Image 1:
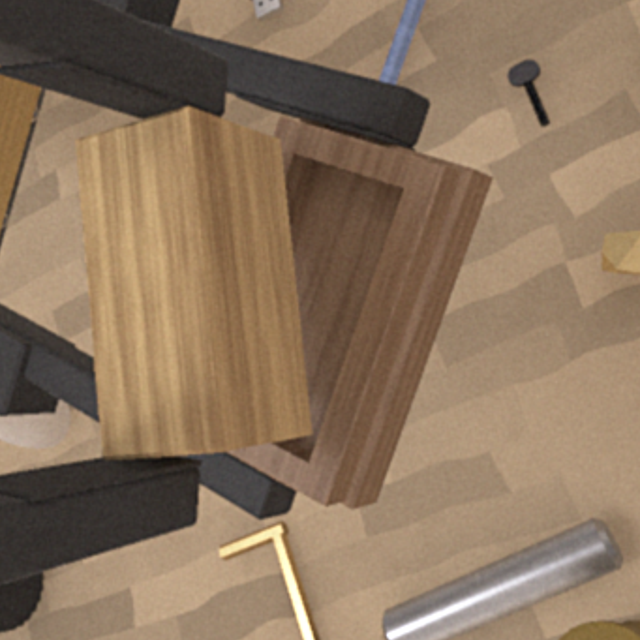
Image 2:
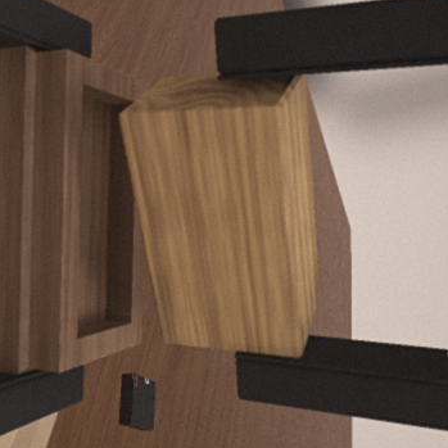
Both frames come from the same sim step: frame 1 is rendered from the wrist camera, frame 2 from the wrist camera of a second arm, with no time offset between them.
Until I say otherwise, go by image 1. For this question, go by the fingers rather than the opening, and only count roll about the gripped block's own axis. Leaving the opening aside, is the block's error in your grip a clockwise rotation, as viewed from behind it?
No

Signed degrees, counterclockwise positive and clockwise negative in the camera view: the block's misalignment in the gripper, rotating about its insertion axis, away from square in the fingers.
11°

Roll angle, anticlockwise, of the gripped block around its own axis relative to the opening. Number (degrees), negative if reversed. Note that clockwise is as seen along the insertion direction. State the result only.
+28

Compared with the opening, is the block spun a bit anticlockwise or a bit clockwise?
anticlockwise

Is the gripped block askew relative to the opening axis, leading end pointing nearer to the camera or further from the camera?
Further

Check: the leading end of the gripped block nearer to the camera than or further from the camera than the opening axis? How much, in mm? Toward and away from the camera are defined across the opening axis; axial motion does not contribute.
Further, 4 mm

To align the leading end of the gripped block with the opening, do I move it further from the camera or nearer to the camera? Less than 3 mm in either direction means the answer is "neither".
Nearer
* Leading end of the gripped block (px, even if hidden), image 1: (243,293)
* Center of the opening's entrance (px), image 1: (301,305)
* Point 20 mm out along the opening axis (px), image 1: (248,301)
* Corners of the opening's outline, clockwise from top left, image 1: (293,152), (404,188), (308,463), (209,410)
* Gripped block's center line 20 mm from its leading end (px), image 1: (185,289)
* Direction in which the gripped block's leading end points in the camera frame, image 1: [0.51, 0.04, 0.86]
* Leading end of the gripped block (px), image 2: (160,211)
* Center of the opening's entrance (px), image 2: (109,212)
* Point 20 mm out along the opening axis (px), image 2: (182,213)
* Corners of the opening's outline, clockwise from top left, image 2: (83,83), (136,102), (131,323), (77,339)
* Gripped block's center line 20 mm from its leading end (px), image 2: (244,213)
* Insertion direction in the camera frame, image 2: [-0.88, -0.02, 0.48]
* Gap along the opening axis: 16 mm
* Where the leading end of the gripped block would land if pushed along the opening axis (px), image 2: (100,210)
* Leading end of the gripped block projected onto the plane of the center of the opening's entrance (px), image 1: (285,297)

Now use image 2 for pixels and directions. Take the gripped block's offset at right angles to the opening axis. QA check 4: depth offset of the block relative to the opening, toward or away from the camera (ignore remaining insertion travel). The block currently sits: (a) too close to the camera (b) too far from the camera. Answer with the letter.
a

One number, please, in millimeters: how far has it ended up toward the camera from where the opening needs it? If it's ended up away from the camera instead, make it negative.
+4 mm
